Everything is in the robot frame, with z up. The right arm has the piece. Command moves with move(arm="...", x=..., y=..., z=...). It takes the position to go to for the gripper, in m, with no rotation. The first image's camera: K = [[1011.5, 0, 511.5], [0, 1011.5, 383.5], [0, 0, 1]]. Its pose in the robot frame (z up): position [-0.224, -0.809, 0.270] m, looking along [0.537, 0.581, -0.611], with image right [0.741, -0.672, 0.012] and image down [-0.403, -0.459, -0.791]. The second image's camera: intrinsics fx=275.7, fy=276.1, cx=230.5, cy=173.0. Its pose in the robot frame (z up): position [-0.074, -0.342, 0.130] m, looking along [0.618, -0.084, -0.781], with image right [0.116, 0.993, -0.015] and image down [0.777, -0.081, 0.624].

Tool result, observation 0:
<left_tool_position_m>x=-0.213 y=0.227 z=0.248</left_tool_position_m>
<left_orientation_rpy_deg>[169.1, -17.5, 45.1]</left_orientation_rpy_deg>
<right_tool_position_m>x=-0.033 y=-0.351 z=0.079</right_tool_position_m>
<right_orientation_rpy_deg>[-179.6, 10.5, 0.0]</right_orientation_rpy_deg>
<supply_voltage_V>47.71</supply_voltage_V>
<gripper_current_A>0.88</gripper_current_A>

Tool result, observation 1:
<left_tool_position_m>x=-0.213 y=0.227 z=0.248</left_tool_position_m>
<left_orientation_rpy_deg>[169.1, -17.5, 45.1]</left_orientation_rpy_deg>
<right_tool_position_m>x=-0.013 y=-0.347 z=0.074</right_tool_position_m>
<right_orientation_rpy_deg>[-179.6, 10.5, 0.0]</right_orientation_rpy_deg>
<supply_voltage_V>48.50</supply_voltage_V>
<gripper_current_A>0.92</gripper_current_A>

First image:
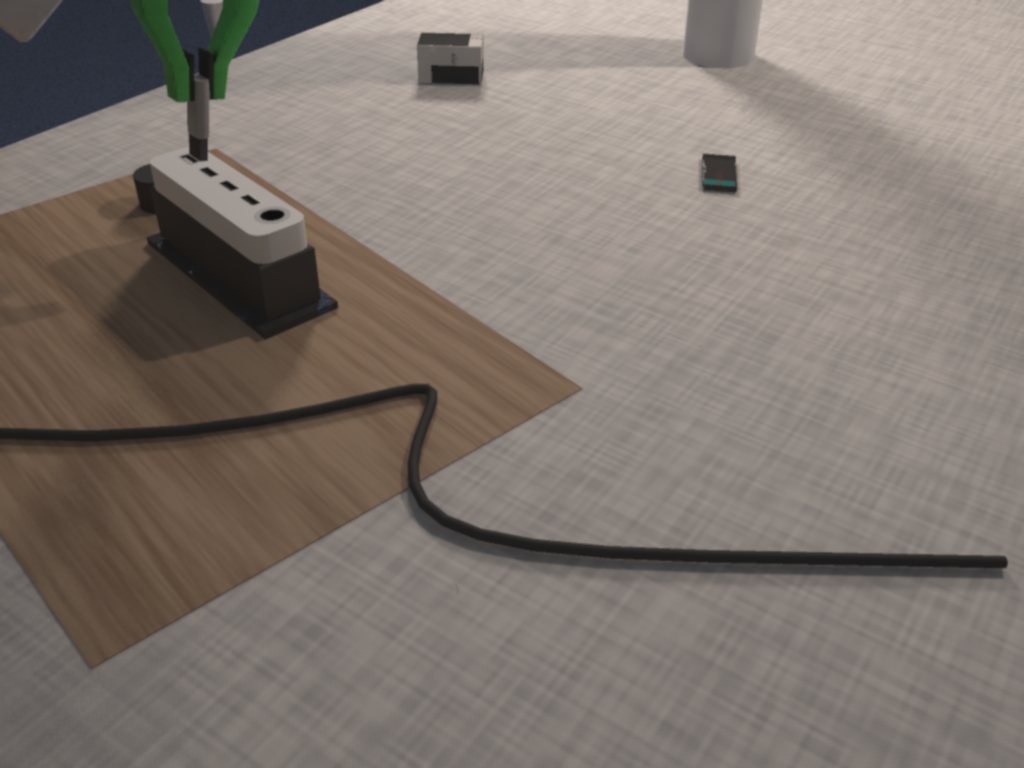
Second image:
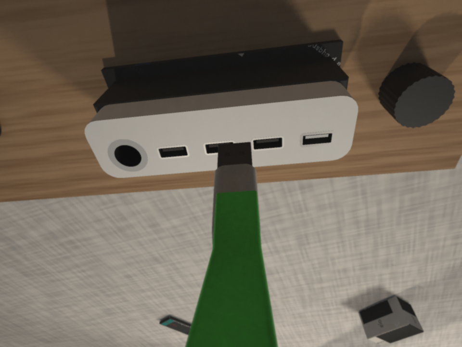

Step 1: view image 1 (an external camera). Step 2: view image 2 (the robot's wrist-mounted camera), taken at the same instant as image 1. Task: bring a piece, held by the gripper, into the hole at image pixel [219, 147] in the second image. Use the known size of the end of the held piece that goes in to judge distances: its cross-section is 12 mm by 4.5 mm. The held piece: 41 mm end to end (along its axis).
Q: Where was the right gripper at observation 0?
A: x=-0.033 y=-0.351 z=0.079

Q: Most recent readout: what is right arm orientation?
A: [-179.6, 10.5, 0.0]

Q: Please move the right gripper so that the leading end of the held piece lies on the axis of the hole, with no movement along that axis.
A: move(arm="right", x=-0.003, y=-0.355, z=0.074)
